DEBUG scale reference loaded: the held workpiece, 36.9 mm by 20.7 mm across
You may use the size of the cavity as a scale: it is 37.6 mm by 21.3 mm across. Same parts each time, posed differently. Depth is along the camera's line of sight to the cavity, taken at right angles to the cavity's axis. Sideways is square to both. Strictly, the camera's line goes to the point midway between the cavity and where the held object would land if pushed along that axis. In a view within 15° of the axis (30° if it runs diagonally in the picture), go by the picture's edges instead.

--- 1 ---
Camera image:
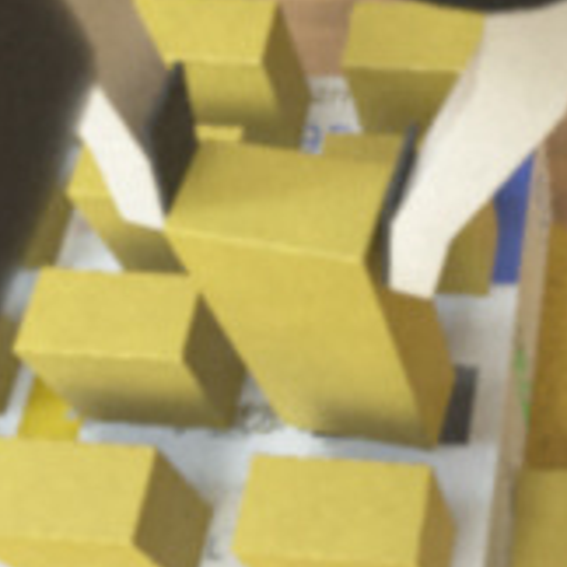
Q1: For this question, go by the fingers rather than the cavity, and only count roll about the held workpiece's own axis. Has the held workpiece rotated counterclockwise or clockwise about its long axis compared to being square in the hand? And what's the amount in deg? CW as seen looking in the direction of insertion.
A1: 0.2° counterclockwise
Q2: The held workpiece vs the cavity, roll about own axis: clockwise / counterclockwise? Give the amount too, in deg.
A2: 6.6° clockwise
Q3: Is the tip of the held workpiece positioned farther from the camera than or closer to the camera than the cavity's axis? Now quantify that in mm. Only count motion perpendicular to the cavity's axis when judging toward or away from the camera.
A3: 2.6 mm farther
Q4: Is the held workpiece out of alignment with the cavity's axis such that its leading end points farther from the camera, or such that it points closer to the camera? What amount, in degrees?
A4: 0.0°
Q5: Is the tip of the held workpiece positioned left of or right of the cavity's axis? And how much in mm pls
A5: 5.5 mm left
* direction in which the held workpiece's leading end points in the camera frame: [0.04, 0.48, 0.88]

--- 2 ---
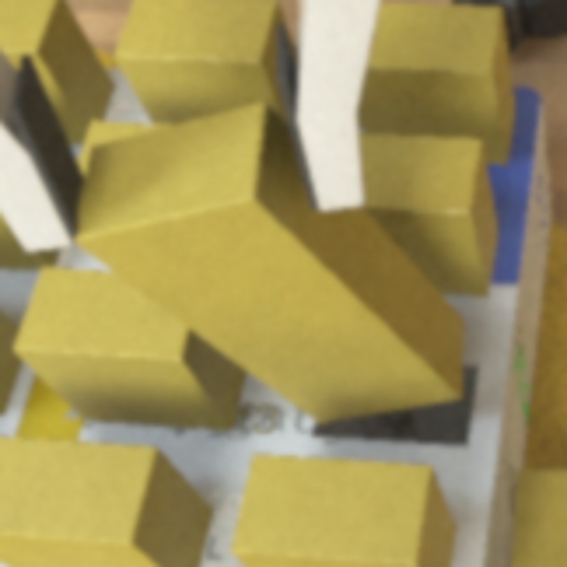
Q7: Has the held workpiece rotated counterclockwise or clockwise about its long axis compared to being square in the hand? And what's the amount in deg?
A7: 9.5° clockwise
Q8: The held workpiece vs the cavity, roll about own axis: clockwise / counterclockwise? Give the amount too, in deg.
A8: 6.2° counterclockwise
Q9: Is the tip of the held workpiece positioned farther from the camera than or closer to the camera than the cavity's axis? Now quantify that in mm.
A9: 3.5 mm farther
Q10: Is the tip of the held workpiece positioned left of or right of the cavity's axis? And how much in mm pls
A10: 1.4 mm right
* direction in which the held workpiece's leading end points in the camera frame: [0.33, 0.44, 0.84]

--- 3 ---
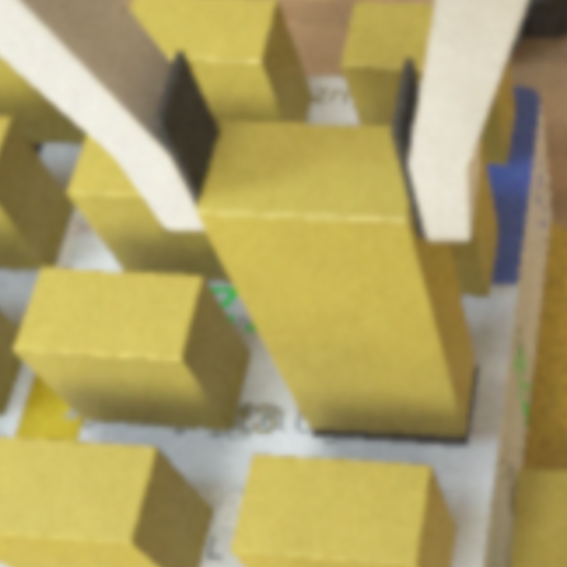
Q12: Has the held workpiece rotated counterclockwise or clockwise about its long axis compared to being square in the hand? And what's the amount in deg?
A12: 0.0°
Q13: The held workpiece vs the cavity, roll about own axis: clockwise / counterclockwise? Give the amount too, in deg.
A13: 0.9° counterclockwise
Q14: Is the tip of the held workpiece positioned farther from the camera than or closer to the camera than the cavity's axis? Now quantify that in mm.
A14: 0.1 mm closer
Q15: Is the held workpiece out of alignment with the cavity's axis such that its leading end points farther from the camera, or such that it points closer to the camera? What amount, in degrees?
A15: 1.8° closer
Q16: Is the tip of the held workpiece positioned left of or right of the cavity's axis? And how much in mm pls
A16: 0.1 mm left
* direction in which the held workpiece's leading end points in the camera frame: [0.04, 0.51, 0.86]

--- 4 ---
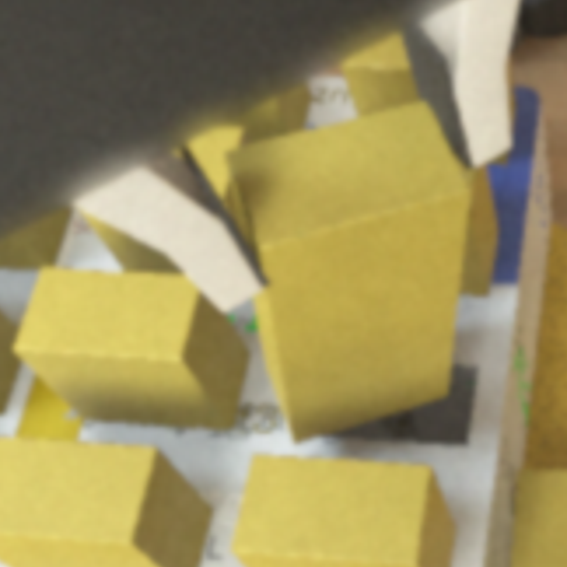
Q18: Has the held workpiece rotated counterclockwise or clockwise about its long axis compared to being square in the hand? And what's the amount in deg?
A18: 10.7° clockwise
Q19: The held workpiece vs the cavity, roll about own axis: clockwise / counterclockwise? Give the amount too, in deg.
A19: 28.4° counterclockwise
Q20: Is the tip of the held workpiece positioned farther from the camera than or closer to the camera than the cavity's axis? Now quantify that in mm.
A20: 3.7 mm farther
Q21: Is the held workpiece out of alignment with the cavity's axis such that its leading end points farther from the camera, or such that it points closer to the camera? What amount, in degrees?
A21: 4.9° farther
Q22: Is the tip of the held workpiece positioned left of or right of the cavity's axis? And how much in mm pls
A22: 6.6 mm left
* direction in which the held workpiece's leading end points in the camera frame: [-0.14, 0.46, 0.88]

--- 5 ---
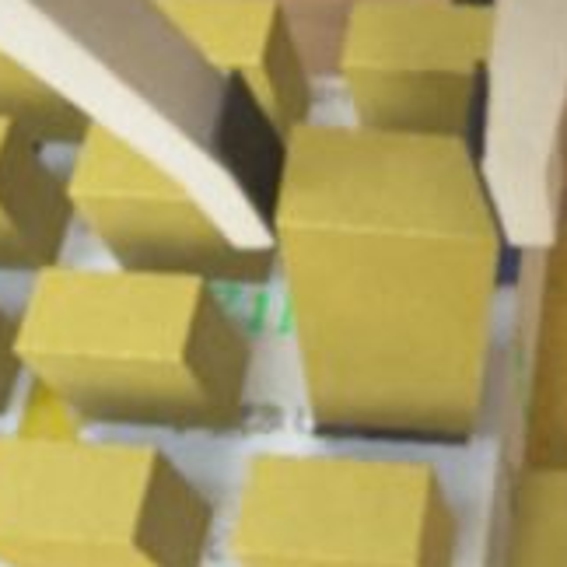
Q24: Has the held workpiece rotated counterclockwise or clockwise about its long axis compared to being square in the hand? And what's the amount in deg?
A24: 3.9° counterclockwise
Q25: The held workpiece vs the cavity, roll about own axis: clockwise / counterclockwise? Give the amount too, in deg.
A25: 3.9° counterclockwise
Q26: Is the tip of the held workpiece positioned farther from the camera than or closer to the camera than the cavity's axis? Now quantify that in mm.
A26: 1.5 mm closer
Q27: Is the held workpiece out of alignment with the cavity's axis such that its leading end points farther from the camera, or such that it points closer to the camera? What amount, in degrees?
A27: 4.6° farther
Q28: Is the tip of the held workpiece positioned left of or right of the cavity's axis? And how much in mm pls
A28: 1.5 mm right
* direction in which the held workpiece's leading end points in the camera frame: [-0.12, 0.46, 0.88]

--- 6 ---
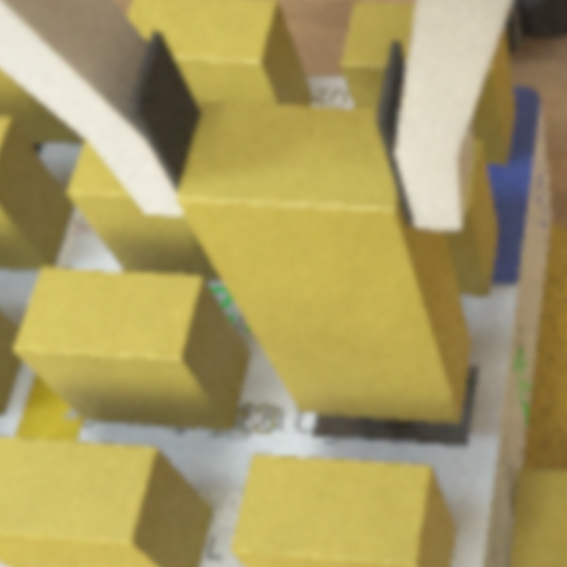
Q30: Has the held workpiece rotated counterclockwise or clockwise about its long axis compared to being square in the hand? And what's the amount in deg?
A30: 0.0°
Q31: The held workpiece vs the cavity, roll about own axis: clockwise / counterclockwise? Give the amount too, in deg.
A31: 0.0°
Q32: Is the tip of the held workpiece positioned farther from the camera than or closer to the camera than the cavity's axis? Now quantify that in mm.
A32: 0.0 mm
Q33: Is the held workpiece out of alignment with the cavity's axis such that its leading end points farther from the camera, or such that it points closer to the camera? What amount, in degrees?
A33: 0.0°
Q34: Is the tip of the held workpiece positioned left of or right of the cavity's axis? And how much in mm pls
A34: 0.0 mm
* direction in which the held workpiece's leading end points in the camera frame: [0.04, 0.48, 0.88]

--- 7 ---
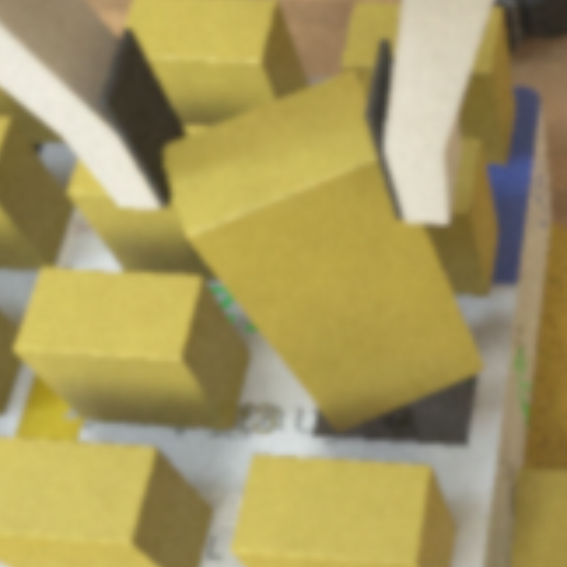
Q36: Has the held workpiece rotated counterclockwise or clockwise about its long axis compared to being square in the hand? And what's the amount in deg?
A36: 27.7° counterclockwise
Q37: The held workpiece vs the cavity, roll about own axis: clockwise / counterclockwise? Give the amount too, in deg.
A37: 27.7° counterclockwise
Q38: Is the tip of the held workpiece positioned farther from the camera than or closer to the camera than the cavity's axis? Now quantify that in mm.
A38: 3.7 mm farther
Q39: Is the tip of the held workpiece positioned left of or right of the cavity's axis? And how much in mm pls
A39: 3.5 mm right
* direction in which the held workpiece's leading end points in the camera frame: [0.12, 0.46, 0.88]

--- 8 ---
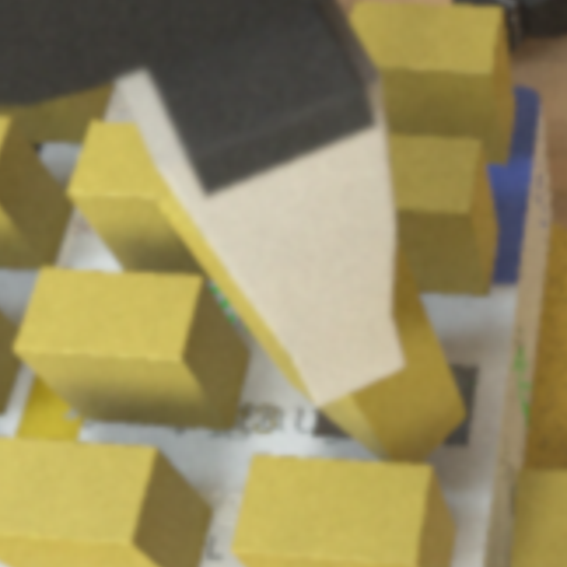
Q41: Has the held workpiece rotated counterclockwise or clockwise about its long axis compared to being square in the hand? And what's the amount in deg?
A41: 21.7° counterclockwise
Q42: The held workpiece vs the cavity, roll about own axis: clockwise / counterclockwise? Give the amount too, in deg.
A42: 35.5° clockwise
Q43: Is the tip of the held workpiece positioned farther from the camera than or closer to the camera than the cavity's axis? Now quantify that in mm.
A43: 3.4 mm closer
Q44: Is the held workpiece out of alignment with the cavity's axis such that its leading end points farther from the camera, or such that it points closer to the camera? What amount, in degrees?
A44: 4.4° farther
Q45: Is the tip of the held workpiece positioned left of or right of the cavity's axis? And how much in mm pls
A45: 3.8 mm left
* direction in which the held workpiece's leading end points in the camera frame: [0.04, 0.40, 0.92]
